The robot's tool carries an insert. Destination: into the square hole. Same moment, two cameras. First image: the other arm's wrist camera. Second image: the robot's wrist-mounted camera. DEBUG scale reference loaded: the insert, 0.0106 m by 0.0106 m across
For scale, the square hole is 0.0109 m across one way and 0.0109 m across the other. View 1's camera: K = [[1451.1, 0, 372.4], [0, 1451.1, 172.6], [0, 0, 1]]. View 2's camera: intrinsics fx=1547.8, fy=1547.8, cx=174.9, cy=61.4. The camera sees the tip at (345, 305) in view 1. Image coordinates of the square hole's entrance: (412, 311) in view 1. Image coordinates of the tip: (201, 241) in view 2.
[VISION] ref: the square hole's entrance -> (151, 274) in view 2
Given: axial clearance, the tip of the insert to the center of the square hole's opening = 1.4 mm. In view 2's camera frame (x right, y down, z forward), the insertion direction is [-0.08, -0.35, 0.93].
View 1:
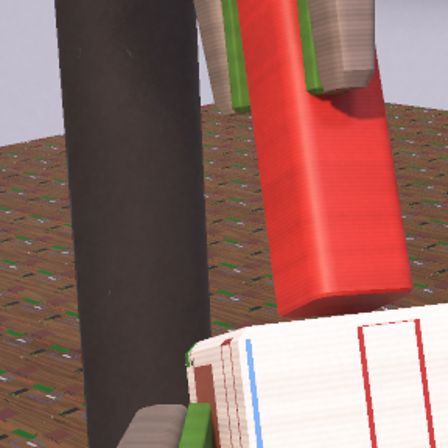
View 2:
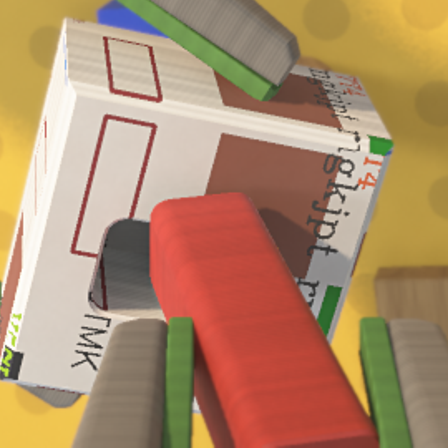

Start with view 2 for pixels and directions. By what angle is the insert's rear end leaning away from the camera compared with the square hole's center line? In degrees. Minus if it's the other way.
3

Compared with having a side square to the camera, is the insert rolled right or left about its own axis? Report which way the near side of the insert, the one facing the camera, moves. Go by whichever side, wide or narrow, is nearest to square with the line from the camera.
right

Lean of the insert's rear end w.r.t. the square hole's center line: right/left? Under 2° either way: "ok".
right

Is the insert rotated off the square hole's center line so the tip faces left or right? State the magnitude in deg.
left, 7°

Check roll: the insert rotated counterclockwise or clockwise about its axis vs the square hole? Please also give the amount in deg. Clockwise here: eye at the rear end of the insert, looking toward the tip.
counterclockwise, 15°

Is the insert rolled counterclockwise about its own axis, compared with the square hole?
yes

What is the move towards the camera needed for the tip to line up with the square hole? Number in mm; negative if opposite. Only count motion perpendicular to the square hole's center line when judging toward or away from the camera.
-3.4

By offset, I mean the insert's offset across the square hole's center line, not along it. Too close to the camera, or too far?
Too close.
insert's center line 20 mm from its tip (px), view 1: (316, 104)
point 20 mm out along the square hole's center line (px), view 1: (385, 99)
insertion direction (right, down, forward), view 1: [0.12, 0.98, -0.13]
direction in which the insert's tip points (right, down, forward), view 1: [0.15, 0.96, -0.25]
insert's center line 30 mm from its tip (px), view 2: (281, 415)
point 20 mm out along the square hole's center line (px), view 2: (166, 379)
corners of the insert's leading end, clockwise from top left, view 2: (148, 199), (253, 188), (252, 281), (150, 292)
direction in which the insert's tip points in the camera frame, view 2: [-0.21, -0.38, 0.90]
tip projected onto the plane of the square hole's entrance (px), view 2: (200, 234)
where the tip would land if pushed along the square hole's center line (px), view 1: (347, 320)

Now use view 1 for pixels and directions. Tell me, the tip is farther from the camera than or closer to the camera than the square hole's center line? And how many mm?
farther, 2.3 mm

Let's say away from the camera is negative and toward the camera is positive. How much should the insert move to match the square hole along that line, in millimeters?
+2.3 mm
